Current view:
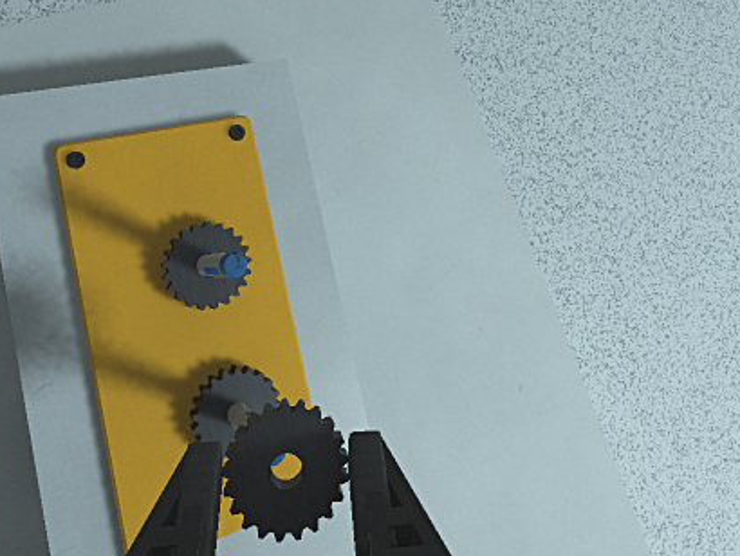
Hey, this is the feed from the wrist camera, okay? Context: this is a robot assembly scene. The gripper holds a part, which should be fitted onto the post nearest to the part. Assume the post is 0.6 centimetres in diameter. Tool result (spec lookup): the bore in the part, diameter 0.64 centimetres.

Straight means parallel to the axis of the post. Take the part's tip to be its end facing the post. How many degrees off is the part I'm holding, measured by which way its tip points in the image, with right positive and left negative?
15°
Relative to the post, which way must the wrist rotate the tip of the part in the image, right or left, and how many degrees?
Left, 15 degrees
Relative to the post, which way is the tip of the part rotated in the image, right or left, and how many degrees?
Right, 15 degrees
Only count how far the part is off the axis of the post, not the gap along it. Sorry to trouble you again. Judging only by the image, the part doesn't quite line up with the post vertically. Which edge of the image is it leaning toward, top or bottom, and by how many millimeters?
Top, 0.7 mm
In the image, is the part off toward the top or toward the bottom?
Top
